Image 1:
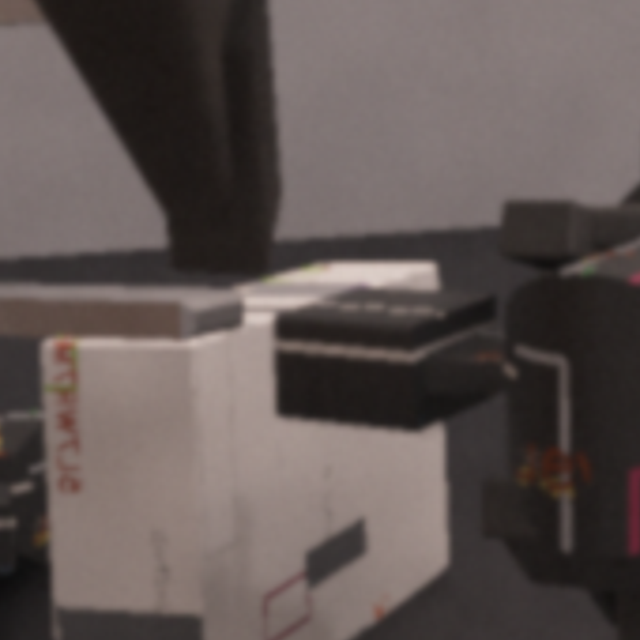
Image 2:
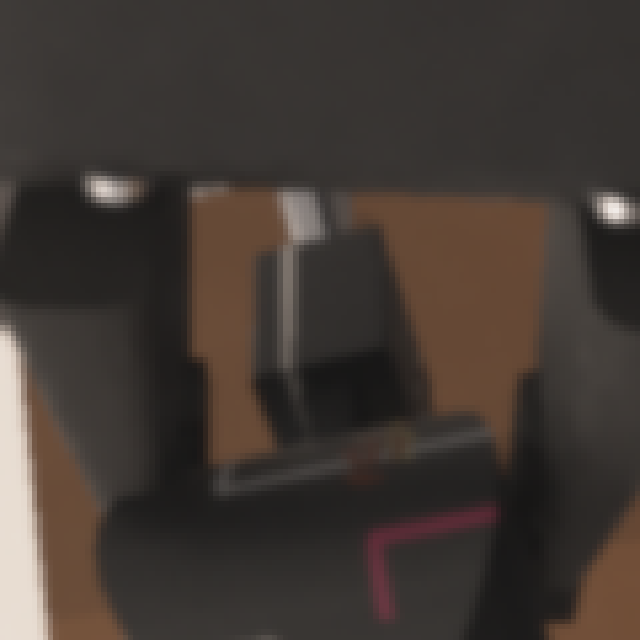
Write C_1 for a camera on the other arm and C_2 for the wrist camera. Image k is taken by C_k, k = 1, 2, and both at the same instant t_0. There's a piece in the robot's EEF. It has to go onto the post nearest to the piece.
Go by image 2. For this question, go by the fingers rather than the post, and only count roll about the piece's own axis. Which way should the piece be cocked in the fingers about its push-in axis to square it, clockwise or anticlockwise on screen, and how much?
clockwise, 17°
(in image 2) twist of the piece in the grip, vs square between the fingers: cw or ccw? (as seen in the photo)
ccw
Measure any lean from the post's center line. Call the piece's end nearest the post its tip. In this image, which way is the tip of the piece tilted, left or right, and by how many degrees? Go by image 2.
Left, 3 degrees
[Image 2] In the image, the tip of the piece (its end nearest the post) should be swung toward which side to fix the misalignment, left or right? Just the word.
right
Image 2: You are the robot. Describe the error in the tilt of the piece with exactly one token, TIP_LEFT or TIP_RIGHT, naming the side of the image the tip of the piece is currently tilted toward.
TIP_LEFT
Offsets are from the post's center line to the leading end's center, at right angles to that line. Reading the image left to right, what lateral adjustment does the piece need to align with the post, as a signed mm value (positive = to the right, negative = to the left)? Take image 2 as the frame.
-4.0 mm
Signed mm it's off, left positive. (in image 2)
-4.0 mm
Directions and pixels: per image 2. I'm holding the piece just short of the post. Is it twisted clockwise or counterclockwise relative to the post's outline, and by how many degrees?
Counterclockwise, 3 degrees.
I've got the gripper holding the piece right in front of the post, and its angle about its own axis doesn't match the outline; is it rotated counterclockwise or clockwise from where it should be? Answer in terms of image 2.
It's rotated 3° counterclockwise from where it should be.
